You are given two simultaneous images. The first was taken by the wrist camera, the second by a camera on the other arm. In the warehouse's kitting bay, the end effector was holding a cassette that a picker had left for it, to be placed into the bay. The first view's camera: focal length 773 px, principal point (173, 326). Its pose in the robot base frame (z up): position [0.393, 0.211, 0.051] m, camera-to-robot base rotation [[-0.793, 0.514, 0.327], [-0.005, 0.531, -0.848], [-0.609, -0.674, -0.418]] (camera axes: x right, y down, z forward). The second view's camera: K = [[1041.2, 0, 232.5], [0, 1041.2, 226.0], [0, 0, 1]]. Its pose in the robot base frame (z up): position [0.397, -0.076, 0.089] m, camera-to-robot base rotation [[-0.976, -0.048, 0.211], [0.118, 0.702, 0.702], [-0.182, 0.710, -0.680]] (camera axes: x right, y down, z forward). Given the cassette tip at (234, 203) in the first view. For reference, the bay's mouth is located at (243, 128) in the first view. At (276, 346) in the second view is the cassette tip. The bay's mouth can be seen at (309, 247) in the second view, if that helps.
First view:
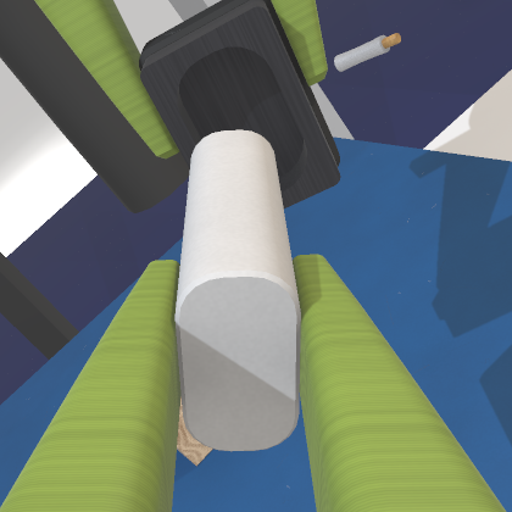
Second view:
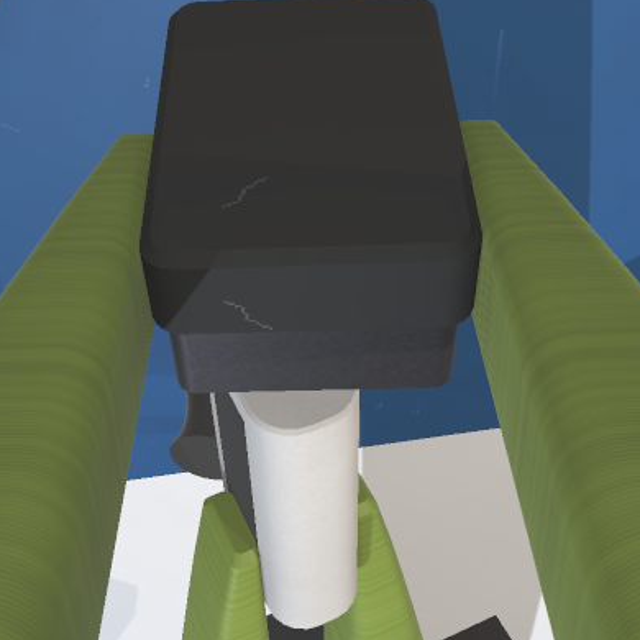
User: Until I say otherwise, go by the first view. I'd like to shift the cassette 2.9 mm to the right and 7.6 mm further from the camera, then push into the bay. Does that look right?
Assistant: No. That move goes the wrong way. Roll the cassette 24° anticlockwise, as seen from its tail end. Move the cassette 2.9 mm to the right and 7.6 mm nearer to the camera. Then push it straight in.
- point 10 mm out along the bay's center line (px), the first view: (244, 141)
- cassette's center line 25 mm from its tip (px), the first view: (235, 254)
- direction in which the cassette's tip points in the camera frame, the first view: [0.05, -0.53, 0.85]
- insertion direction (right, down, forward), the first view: [0.05, -0.53, 0.85]
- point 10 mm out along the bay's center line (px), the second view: (310, 298)
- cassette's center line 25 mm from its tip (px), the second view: (282, 439)
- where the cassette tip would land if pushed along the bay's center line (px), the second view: (266, 219)
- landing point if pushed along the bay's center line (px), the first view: (232, 159)
